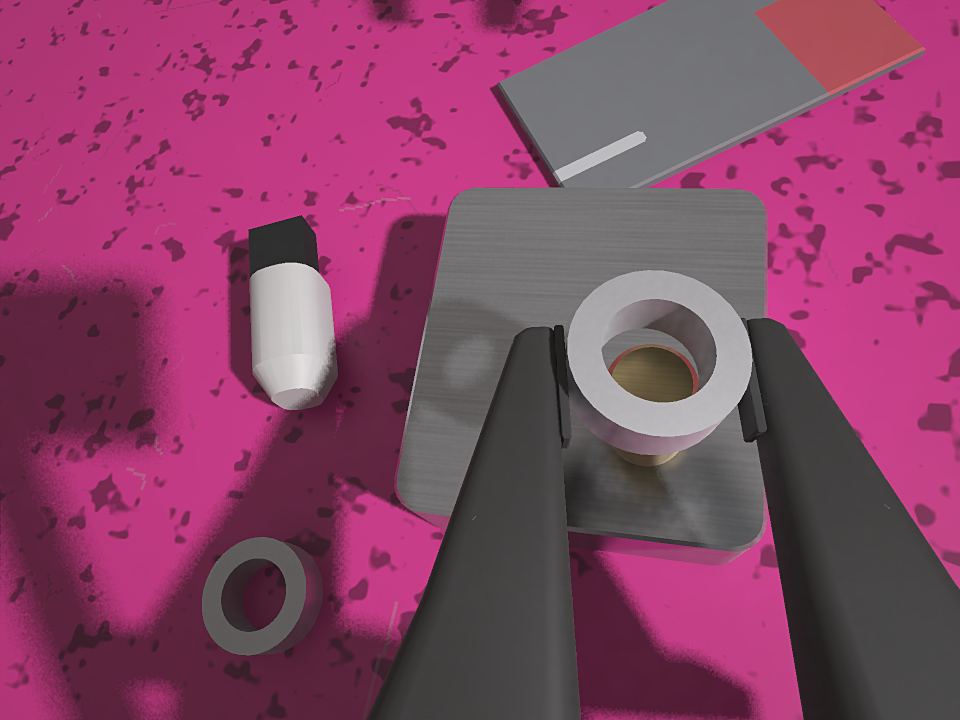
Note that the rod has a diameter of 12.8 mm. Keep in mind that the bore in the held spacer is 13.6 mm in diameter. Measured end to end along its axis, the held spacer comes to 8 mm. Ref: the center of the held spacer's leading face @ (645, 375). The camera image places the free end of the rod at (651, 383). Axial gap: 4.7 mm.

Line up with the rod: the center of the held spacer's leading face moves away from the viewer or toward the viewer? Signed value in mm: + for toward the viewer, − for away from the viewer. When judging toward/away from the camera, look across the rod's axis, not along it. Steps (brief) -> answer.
Leading end at (645, 375), rod at (651, 383)
Gap along the axis ≈ 4.7 mm
Pushed straight on, it lands at (644, 387)
Its miss has a component of 4.7 px toward the viewer
Scale that way ≈ 6.77 px/mm
Offset = 4.7 / 6.77 = 0.7 mm
So: -0.7
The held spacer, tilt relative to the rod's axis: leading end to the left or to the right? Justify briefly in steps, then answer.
Leading end at (645, 375)
10 mm back along its center line: (661, 343)
If it were straight, that would be at (649, 344)
The difference has a component of 12.4 px to the right
At about 8.77 px/mm, that's 12.4 / 8.77 = 1.4 mm
Its top leans asin(1.4 / 10) = 8° that way, so its leading end points to the left
So: left
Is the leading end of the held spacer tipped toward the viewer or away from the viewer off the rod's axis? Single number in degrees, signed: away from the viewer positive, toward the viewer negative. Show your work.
Leading end at (645, 375)
10 mm back along its center line: (661, 343)
If it were straight, that would be at (649, 344)
The difference has a component of 2.3 px away from the viewer
At about 7.76 px/mm, that's 2.3 / 7.76 = 0.3 mm
Its top leans asin(0.3 / 10) = 2° that way, so its leading end points toward the viewer
So: -2
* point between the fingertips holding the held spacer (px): (645, 329)
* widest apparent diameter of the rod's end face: 82 px
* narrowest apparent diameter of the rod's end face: 74 px
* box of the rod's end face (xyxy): [610, 347, 693, 421]
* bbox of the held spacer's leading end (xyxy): [562, 301, 730, 455]
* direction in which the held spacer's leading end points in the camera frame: [0.05, 0.38, 0.92]
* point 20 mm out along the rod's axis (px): (659, 319)
